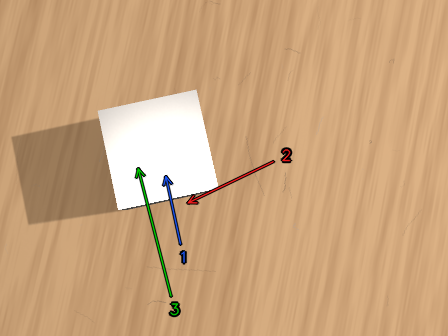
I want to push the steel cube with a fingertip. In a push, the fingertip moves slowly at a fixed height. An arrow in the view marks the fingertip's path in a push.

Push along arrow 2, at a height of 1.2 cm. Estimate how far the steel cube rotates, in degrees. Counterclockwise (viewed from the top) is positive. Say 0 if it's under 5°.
-48
